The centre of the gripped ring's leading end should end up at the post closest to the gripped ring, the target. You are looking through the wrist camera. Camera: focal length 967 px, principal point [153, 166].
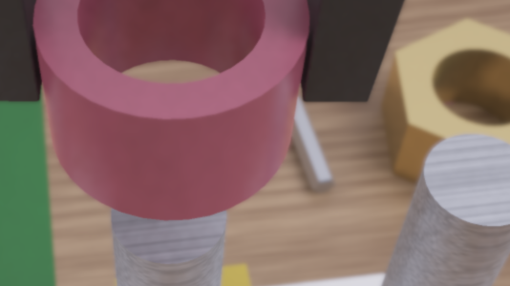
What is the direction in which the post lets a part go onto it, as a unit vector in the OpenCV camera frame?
[0.01, 0.59, 0.80]
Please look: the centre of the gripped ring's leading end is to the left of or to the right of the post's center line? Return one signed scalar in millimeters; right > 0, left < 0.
+0.2
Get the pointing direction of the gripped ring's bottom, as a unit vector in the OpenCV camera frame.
[0.01, 0.59, 0.80]
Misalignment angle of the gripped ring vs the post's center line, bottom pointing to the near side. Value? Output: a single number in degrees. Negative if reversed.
0
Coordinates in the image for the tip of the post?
[168, 213]
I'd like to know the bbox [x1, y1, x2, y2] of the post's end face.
[110, 167, 226, 263]
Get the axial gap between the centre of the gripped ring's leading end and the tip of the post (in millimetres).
15.2 mm
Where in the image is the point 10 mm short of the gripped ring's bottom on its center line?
[171, 57]
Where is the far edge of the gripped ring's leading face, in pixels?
[170, 34]
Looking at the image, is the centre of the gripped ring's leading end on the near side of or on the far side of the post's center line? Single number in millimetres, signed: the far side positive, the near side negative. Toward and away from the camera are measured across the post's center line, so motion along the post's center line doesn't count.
+1.8
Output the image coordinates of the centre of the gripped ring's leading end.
[170, 121]
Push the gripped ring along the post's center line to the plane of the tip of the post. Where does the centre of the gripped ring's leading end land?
[170, 201]
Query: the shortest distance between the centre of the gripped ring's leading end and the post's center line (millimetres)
1.8 mm
